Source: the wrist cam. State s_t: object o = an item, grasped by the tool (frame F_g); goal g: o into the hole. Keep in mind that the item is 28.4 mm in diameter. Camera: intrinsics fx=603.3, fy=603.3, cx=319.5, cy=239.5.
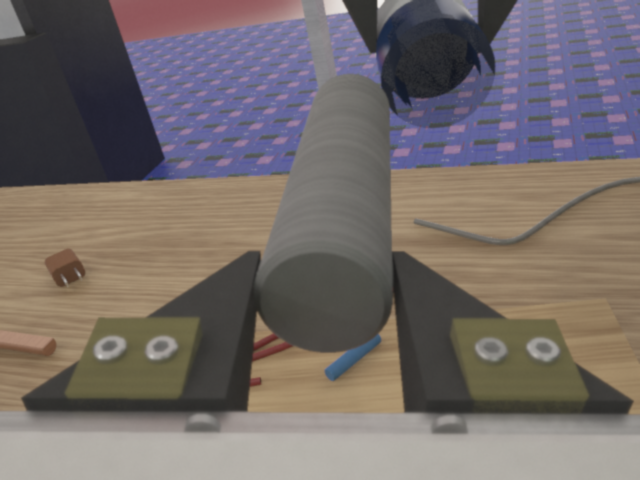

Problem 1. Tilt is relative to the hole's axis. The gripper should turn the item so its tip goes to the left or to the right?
So the tip goes to the left.

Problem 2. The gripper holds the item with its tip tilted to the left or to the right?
The tip is tilted to the right.

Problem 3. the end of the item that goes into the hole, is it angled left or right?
right

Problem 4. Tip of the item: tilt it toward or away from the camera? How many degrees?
Toward, 6°

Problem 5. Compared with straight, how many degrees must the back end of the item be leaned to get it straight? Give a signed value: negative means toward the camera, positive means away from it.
+6°

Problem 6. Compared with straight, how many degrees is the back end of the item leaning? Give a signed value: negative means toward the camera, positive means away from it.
-6°

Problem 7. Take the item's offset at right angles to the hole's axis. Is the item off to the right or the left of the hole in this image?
The left
